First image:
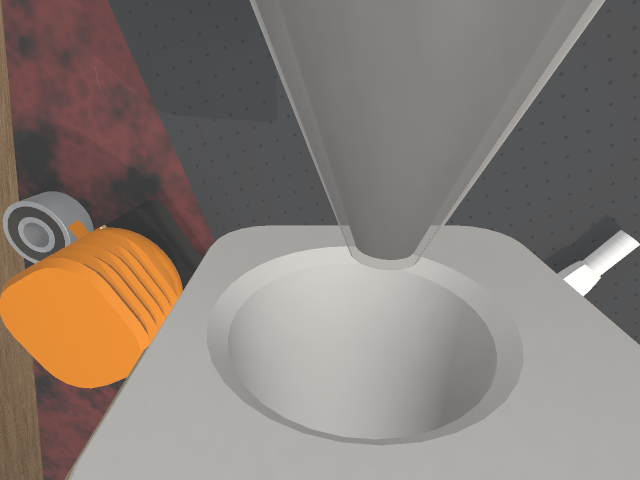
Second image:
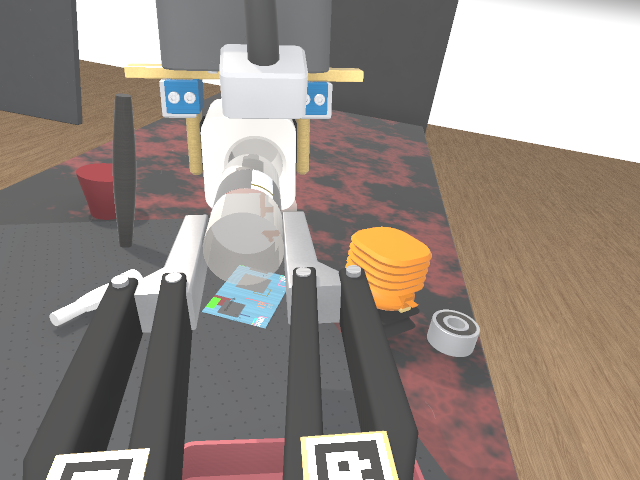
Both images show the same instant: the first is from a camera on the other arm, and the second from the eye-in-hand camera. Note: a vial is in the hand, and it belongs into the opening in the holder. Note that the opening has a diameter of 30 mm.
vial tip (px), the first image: (384, 252)
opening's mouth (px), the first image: (359, 309)
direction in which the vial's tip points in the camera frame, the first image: [-0.03, 0.90, 0.43]
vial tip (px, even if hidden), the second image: (251, 167)
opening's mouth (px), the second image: (255, 166)
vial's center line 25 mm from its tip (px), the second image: (250, 182)
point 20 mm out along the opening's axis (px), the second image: (255, 178)
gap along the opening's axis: 8.5 mm
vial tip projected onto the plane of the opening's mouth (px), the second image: (251, 162)
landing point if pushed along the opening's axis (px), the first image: (378, 321)
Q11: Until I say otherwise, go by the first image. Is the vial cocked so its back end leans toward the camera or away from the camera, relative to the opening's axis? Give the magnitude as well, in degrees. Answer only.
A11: 1° toward
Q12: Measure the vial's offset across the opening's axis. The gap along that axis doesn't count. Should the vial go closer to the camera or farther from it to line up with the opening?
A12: Farther
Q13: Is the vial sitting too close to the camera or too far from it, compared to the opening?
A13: Too close
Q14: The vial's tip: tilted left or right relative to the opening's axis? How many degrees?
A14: 2° left
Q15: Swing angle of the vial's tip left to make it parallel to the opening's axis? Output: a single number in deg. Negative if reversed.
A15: -2
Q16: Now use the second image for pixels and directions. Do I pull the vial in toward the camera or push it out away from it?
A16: Push it out away from the camera, 2.1 mm.
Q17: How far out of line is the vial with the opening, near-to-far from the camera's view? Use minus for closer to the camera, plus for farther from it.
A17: -2.1 mm
